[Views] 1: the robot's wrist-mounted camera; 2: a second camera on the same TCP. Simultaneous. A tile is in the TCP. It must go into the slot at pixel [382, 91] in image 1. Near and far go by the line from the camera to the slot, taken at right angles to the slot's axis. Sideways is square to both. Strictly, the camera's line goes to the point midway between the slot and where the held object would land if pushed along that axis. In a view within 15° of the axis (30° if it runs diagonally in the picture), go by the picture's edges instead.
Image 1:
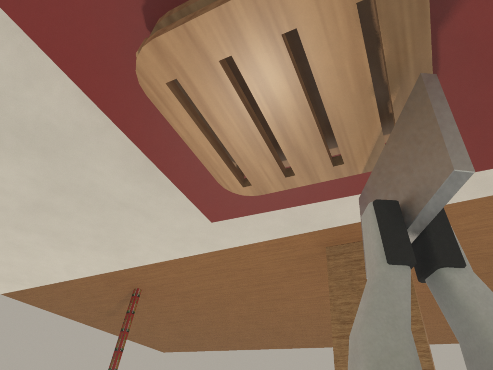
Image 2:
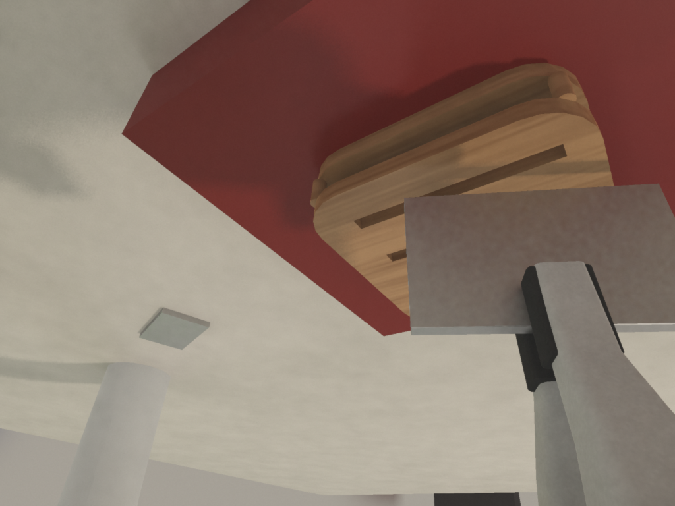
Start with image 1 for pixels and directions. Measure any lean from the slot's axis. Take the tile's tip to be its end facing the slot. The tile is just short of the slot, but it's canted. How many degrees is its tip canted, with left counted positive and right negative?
-3°

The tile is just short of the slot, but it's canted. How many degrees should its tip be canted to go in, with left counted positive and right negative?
+3°

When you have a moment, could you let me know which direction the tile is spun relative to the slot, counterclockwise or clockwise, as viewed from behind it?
Clockwise

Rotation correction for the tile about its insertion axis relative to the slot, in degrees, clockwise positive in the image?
-26

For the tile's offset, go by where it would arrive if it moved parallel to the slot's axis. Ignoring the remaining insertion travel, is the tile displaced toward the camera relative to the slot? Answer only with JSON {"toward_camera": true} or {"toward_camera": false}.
{"toward_camera": false}

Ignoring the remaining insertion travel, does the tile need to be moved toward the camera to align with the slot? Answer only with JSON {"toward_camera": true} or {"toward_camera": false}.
{"toward_camera": true}

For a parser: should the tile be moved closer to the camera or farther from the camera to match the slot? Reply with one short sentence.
It should be moved closer to the camera.
